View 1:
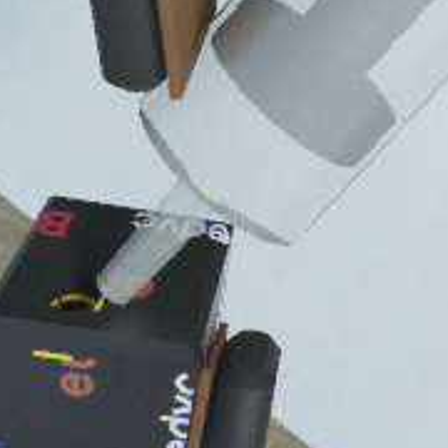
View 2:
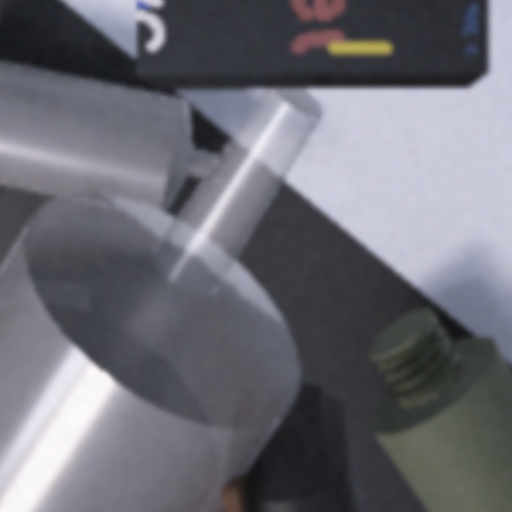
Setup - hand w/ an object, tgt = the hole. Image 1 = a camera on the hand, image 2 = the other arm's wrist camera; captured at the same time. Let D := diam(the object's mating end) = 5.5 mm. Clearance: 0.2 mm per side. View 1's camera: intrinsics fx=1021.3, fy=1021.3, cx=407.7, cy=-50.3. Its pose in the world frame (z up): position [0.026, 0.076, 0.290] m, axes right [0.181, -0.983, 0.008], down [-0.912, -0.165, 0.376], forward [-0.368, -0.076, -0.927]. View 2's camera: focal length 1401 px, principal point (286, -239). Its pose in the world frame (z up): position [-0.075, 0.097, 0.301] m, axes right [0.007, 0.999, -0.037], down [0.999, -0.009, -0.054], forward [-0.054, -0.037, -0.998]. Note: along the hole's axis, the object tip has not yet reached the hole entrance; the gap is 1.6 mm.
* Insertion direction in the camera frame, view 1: [-0.18, 0.92, 0.34]
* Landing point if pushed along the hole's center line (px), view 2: (297, 75)

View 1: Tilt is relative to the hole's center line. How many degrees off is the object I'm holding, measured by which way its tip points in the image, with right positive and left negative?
-34°

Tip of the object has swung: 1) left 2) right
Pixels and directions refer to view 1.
1
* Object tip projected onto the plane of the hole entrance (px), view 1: (111, 300)
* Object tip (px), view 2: (297, 97)
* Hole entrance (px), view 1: (74, 293)
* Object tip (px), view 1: (112, 289)
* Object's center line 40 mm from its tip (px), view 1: (350, 27)
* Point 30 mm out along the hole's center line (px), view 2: (359, 491)
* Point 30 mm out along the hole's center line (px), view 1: (95, 56)

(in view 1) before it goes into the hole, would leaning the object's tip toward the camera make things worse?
yes

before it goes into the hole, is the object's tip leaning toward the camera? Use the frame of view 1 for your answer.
yes

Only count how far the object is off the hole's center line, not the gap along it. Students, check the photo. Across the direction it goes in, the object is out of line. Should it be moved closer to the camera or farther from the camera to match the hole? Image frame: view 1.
Farther
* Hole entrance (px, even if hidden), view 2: (355, 74)
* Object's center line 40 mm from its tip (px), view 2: (31, 507)
